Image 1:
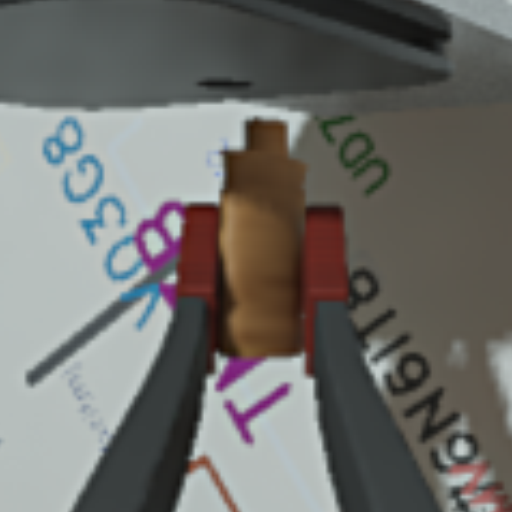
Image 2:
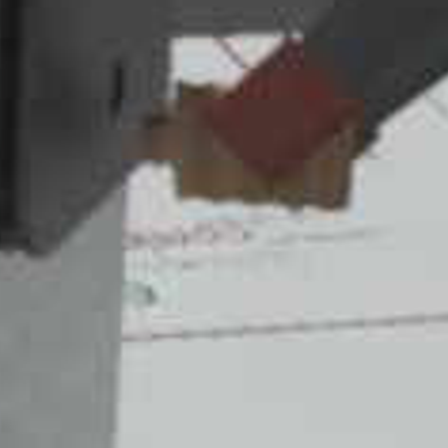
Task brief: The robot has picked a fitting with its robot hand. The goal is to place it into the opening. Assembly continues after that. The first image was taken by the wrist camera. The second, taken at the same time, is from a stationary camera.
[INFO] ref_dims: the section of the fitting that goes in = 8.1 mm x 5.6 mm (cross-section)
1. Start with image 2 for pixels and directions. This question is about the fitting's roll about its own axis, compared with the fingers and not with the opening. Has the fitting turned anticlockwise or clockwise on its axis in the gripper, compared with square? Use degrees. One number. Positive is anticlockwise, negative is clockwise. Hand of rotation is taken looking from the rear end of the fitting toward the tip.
31
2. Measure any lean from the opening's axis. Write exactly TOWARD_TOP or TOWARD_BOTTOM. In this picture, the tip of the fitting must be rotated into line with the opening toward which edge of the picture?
TOWARD_TOP
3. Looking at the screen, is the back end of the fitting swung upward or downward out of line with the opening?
upward
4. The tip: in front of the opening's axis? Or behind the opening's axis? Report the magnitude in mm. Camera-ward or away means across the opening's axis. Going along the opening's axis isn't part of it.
behind, 4.1 mm
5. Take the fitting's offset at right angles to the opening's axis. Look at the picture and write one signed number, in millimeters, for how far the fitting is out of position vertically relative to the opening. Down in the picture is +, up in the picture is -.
+7.0 mm
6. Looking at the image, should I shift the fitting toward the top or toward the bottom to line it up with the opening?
Shift it toward the top of the image.
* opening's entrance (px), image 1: (224, 84)
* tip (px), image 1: (266, 121)
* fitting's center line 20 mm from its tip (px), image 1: (263, 268)
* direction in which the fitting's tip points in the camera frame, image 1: [0.02, -0.98, 0.18]
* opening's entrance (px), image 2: (117, 87)
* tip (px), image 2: (145, 138)
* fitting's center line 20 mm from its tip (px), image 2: (271, 147)
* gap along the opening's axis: 4.4 mm
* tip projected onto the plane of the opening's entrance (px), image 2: (118, 134)
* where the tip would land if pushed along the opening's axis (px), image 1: (265, 89)
